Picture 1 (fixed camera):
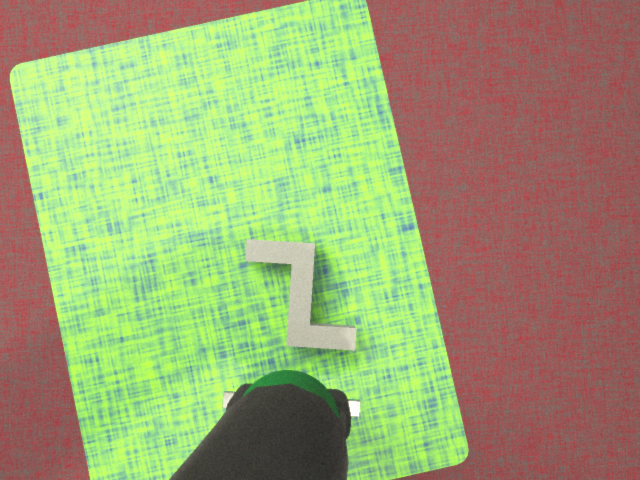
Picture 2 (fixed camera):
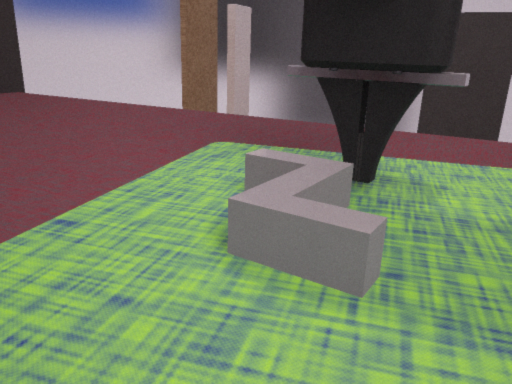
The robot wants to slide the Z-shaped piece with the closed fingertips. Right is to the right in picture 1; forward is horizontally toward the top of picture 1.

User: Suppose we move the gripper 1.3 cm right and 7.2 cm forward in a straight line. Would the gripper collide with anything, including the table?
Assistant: Yes
